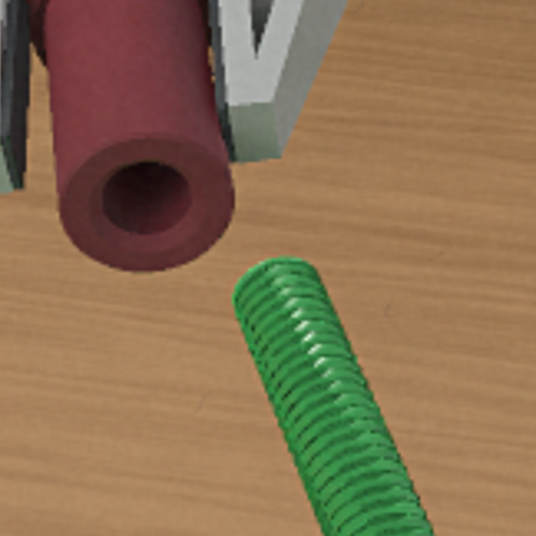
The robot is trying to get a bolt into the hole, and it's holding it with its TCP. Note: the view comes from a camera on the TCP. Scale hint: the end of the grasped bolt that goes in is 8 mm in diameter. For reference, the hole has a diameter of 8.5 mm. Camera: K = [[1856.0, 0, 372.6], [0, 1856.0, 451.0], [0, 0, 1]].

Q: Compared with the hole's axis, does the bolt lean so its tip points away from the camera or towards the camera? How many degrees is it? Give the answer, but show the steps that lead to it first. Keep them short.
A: Tip at (275, 289)
20 mm back along its center line: (347, 461)
If it were straight, that would be at (308, 457)
The difference has a component of 12.8 px away from the camera
At about 8.93 px/mm, that's 12.8 / 8.93 = 1.4 mm
Its rear end leans asin(1.4 / 20) = 4° that way, so its tip points towards the camera
So: towards, 4°
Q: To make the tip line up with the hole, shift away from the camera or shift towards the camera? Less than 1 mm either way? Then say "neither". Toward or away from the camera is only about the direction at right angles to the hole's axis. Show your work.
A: Tip at (275, 289), hole at (147, 207)
Gap along the axis ≈ 19.7 mm
Pushed straight in, it lands at (247, 150)
Its miss has a component of 41.1 px towards the camera
Scale that way ≈ 8.72 px/mm
Offset = 41.1 / 8.72 = 4.7 mm
So: away
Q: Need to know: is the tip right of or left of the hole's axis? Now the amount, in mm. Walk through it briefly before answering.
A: Tip at (275, 289), hole at (147, 207)
Gap along the axis ≈ 19.7 mm
Pushed straight in, it lands at (247, 150)
Its miss has a component of 107.3 px right
Scale that way ≈ 10.86 px/mm
Offset = 107.3 / 10.86 = 9.9 mm
So: right, 9.9 mm
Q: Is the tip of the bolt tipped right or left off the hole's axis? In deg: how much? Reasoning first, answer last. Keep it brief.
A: Tip at (275, 289)
20 mm back along its center line: (347, 461)
If it were straight, that would be at (308, 457)
The difference has a component of 38.4 px right
At about 12.93 px/mm, that's 38.4 / 12.93 = 3.0 mm
Its rear end leans asin(3.0 / 20) = 9° that way, so its tip points left
So: left, 9°
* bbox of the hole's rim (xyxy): [102, 170, 193, 242]
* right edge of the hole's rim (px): (192, 200)
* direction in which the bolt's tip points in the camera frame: [-0.31, -0.72, 0.62]
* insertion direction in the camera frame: [-0.17, -0.71, 0.69]
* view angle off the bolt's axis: 46°
